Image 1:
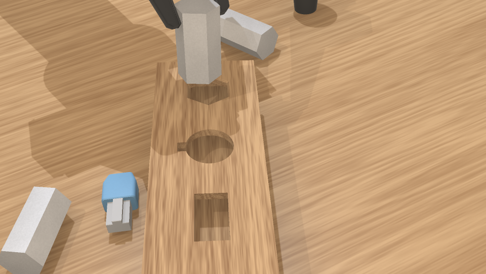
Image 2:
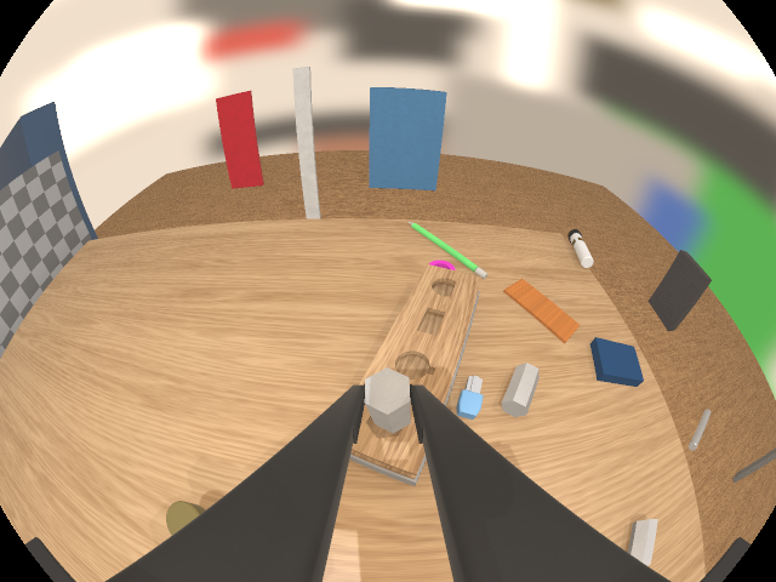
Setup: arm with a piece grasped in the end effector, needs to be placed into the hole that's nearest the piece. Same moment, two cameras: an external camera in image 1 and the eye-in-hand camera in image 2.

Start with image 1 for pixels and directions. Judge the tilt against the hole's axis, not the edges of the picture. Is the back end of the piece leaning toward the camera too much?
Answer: No
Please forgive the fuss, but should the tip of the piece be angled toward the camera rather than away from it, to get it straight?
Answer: No
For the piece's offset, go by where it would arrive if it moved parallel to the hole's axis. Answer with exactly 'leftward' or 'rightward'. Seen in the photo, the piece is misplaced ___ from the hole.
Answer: leftward
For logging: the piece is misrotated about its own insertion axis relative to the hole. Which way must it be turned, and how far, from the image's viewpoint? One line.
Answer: clockwise 24 degrees
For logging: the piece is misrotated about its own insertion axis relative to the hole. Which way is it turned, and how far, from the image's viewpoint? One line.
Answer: counterclockwise 24 degrees
